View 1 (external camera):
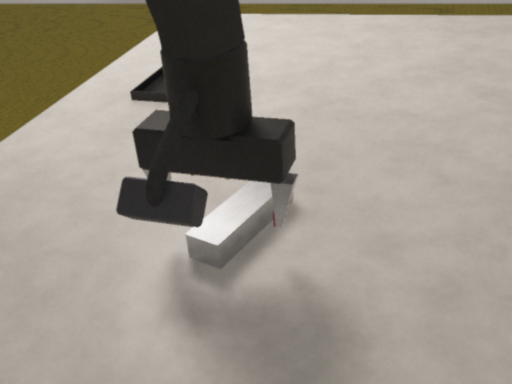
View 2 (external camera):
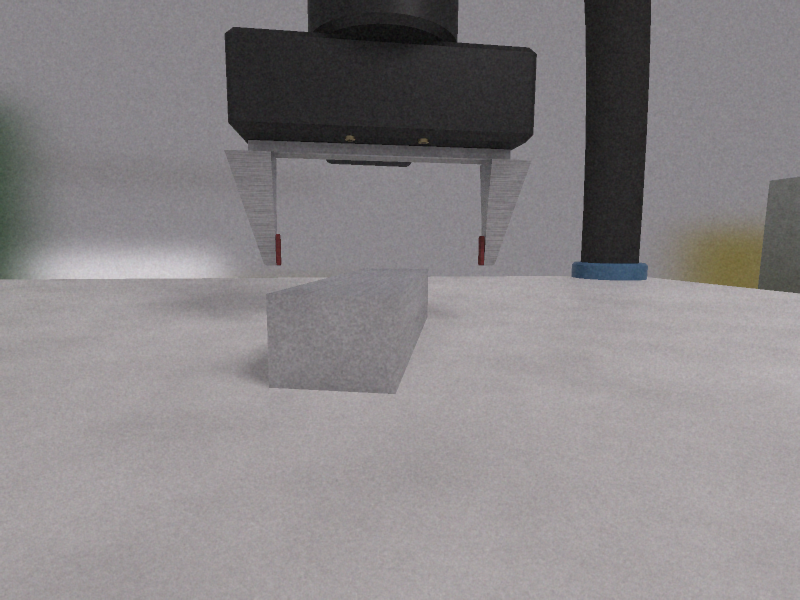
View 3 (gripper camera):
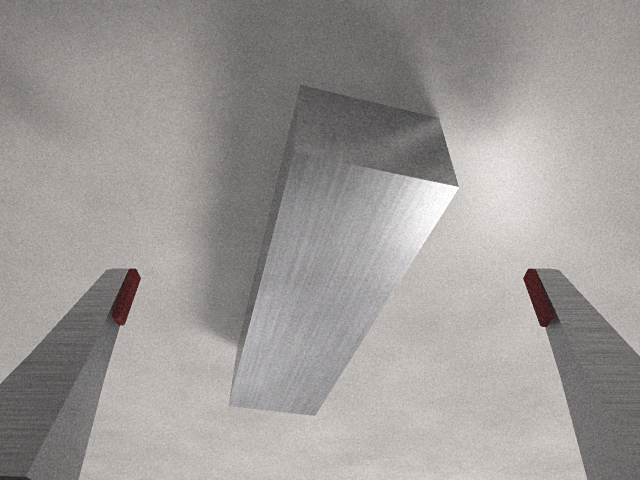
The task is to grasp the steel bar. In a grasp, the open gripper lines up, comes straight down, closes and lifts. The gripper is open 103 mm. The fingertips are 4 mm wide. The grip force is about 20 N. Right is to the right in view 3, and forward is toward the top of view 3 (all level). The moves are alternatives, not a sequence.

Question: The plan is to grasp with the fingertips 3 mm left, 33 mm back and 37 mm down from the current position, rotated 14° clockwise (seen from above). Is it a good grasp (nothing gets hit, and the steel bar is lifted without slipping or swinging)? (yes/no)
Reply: no

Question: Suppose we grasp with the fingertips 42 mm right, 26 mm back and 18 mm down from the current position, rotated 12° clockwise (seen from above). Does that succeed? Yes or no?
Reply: No

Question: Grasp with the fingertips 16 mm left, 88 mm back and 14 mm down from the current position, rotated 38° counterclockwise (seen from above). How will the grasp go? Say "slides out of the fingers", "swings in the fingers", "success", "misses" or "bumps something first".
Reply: slides out of the fingers

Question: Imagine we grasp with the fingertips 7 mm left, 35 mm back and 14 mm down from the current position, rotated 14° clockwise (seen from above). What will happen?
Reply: It's held firmly, and lifts cleanly.

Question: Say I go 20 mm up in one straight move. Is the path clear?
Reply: Yes

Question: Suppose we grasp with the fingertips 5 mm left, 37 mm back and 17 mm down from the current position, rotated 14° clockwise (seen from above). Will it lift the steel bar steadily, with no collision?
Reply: Yes

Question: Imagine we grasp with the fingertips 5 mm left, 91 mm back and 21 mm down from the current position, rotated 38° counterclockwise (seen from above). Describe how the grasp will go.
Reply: It slips out as the fingers close.

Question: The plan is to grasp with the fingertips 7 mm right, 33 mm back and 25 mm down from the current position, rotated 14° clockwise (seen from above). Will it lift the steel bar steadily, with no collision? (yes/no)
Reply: yes

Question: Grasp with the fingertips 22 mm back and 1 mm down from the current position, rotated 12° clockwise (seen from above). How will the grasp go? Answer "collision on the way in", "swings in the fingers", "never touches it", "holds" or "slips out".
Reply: never touches it
